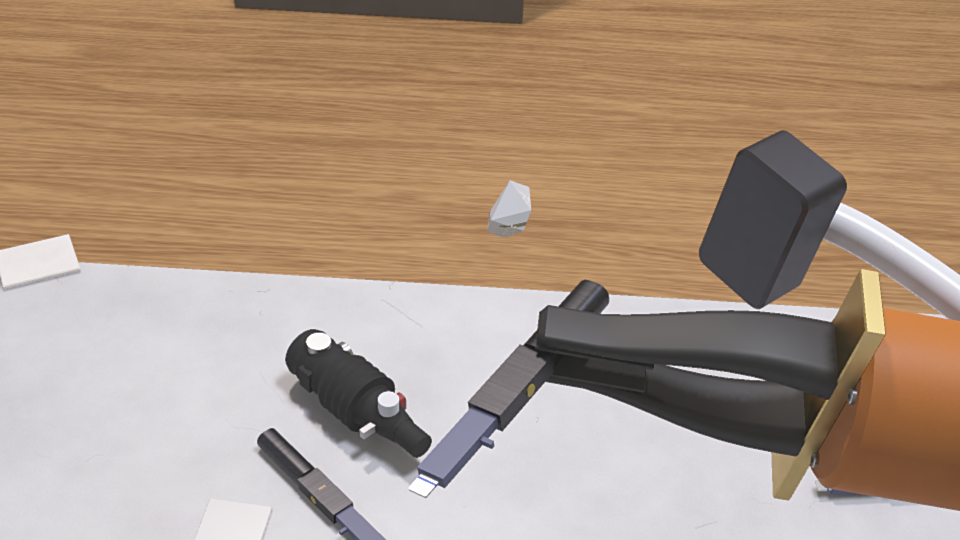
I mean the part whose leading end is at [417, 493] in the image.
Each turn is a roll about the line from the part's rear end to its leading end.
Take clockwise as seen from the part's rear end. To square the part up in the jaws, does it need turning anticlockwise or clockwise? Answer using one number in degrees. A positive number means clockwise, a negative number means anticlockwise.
-17
